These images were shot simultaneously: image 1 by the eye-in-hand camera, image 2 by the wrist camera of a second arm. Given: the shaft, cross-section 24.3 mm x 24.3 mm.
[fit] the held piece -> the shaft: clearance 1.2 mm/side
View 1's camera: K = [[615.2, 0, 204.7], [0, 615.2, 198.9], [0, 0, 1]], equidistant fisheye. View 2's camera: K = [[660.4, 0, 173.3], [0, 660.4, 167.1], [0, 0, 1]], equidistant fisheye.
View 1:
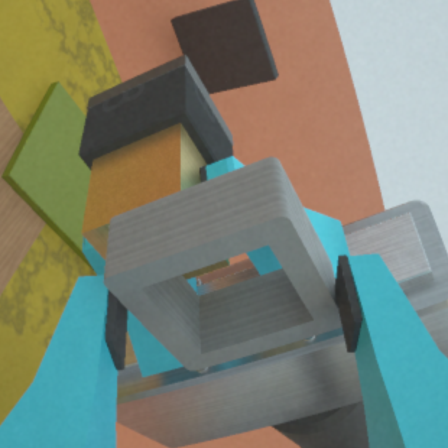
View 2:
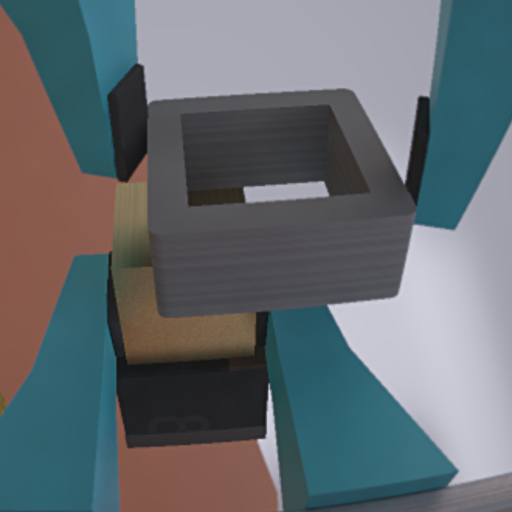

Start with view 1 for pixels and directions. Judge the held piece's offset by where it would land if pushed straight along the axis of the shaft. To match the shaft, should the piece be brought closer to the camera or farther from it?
Farther
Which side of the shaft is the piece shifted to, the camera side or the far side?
The camera side, 1.4 mm.
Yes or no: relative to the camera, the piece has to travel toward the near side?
No
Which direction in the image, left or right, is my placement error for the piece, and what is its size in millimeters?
Right, 15.4 mm
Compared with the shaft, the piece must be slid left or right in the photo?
Left
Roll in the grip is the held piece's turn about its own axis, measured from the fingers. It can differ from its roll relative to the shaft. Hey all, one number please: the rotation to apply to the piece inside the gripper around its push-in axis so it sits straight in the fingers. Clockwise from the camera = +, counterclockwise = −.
21.3°
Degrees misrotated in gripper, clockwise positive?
-21.3°
